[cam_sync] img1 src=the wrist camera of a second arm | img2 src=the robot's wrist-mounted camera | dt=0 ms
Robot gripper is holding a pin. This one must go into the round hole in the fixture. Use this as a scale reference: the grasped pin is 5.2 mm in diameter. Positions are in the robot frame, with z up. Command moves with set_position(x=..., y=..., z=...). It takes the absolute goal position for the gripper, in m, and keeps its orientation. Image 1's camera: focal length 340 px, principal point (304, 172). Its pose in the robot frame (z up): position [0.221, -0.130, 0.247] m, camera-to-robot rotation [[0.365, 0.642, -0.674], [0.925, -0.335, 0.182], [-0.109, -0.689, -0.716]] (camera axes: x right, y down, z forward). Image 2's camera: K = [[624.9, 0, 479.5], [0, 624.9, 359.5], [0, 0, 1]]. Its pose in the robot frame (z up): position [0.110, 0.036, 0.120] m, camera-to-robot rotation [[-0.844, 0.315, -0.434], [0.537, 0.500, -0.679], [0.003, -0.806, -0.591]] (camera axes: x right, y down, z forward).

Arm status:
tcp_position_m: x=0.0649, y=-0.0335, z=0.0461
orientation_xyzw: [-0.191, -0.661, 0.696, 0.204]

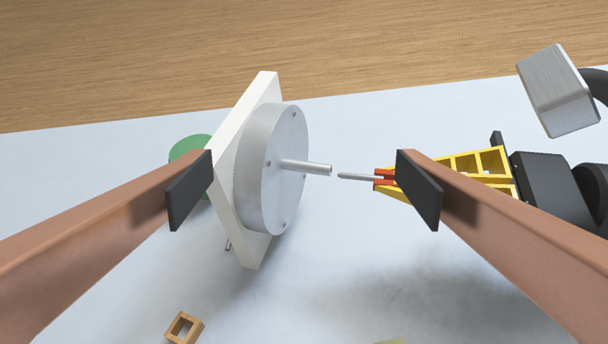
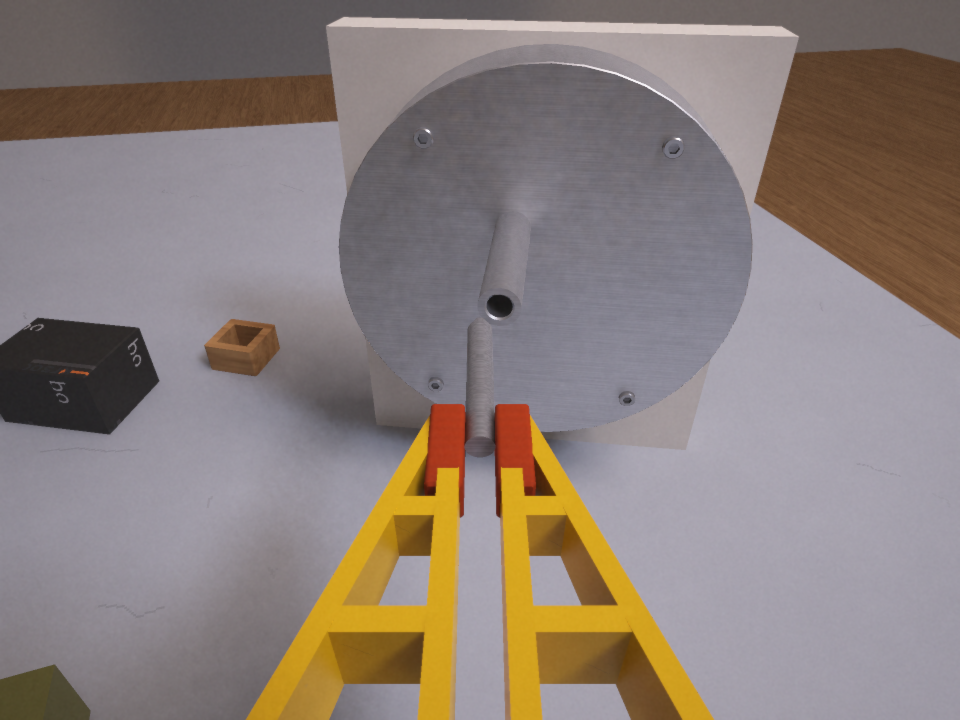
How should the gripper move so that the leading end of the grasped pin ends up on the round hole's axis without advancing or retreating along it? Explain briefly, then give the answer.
Now at x=0.0649, y=-0.0335, z=0.0461
Move by x=-0.0028, y=0.0022, z=0.0000
x: 0.0649 - 0.0028 = 0.0621
y: -0.0335 + 0.0022 = -0.0313
z: 0.0461 + 0.0000 = 0.0461
Answer: set_position(x=0.0621, y=-0.0313, z=0.0461)
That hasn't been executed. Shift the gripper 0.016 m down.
set_position(x=0.0649, y=-0.0335, z=0.0301)
